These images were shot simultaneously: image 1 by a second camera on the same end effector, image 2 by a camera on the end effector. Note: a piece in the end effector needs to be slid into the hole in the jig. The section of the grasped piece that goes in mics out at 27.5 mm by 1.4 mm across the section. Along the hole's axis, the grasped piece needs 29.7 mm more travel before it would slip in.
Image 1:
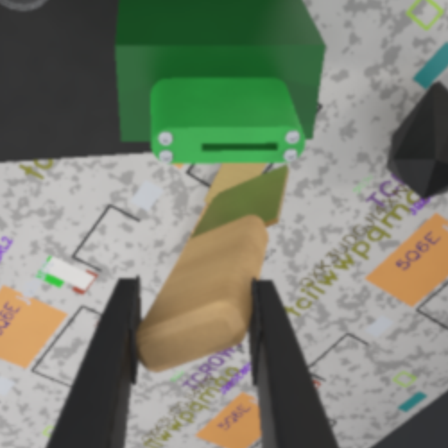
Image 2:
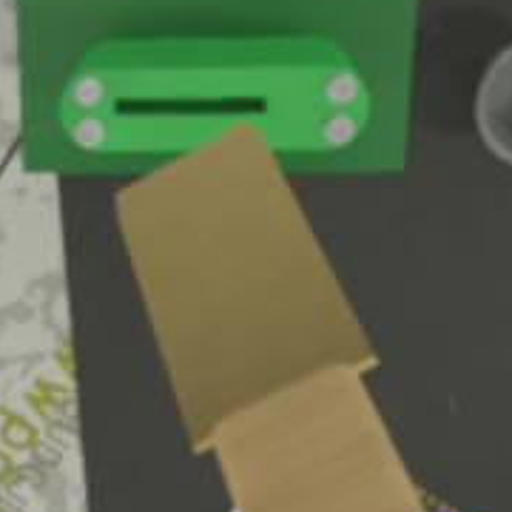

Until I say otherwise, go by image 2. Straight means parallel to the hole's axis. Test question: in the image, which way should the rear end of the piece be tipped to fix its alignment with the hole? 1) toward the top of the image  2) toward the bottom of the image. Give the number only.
1
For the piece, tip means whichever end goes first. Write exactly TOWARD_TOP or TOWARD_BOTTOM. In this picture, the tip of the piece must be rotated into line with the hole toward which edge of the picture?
TOWARD_BOTTOM
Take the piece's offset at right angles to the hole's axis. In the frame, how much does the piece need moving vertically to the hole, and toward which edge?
3.8 mm, toward the top edge
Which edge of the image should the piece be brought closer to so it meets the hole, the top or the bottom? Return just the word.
top
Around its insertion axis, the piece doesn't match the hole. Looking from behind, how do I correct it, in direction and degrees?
Clockwise by 27°
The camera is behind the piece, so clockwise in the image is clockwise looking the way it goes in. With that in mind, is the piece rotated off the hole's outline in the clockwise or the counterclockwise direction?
It's rotated off in the counterclockwise direction.
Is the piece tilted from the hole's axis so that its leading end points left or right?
left
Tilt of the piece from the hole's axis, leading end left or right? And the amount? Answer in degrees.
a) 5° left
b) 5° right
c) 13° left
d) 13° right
c
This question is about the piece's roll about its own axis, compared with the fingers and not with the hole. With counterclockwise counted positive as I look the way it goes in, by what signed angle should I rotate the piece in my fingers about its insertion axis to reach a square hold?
-26°
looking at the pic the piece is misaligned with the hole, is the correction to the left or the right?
to the right
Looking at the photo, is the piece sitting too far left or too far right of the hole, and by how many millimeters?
Too far left, 1.0 mm
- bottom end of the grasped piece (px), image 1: [252, 179]
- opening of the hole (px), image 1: [240, 146]
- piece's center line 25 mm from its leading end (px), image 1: [245, 197]
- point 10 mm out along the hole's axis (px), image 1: [242, 160]
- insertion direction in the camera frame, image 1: [-0.06, -0.67, 0.74]
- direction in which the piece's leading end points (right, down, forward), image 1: [0.16, -0.40, 0.90]
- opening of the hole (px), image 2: [190, 106]
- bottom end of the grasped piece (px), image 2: [181, 158]
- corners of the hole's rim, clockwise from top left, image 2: [113, 98], [268, 96], [267, 114], [114, 115]
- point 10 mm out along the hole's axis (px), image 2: [189, 115]
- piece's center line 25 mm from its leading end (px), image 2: [214, 236]
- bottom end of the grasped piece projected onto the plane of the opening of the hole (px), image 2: [184, 126]
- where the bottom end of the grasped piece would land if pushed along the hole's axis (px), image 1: [243, 137]
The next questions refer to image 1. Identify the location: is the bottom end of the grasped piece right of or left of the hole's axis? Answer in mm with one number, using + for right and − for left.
2.0
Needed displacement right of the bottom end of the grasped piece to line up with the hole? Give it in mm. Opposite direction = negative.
-2.0
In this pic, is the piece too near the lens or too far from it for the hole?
Too near
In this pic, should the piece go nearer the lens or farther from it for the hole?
Farther
